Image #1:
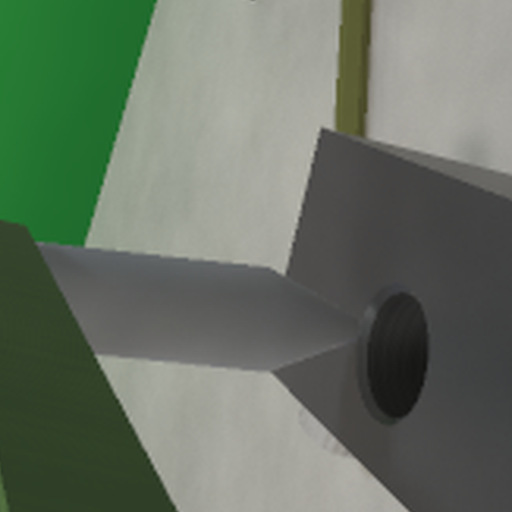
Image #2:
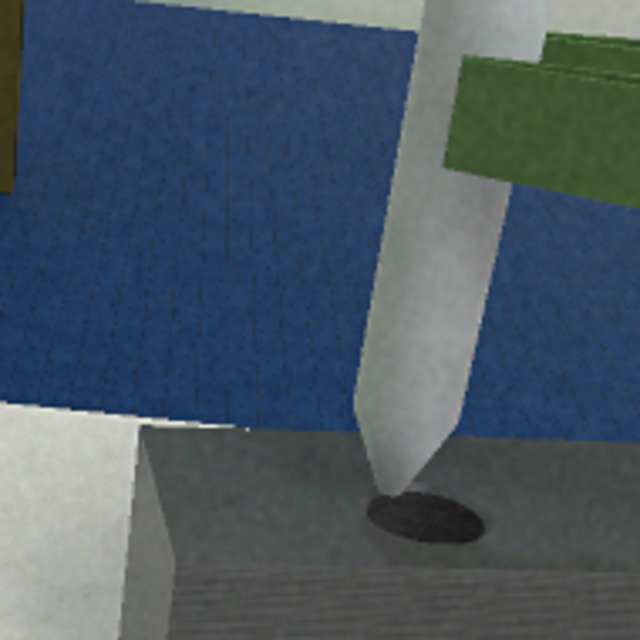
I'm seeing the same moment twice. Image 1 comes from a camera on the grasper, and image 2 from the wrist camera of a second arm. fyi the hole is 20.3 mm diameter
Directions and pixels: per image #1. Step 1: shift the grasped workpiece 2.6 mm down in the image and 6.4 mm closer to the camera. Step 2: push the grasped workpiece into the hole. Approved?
No. Swing the grasped workpiece's tail end 7 deg up in the image and 3 deg closer to the camera, pivoting on its tip. Then make that move, and guide it straight in.

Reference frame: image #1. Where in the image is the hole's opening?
(390, 352)

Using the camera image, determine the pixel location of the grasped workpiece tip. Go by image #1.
(353, 327)

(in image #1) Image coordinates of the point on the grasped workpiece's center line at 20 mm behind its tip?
(241, 316)

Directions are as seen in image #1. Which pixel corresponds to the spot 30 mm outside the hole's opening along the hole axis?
(221, 313)

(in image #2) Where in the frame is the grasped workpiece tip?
(390, 488)

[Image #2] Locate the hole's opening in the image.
(426, 512)

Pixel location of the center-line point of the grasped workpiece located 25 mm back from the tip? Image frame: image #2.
(416, 359)

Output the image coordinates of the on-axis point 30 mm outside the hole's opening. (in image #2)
(459, 347)

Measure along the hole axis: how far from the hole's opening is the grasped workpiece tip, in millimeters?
3.7 mm

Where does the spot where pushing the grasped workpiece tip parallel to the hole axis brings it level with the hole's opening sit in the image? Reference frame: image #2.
(386, 508)

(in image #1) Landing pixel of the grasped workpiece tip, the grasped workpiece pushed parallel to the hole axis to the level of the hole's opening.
(373, 332)

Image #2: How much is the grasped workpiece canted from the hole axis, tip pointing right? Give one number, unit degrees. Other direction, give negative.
-1

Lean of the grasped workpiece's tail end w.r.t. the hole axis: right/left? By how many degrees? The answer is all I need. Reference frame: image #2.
1 deg right

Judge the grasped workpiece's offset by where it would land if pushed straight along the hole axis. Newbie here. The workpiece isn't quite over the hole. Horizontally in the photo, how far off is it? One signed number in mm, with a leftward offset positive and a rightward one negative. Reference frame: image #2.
+6.8 mm

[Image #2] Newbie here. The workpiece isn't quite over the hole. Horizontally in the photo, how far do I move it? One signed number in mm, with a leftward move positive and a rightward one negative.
-6.8 mm
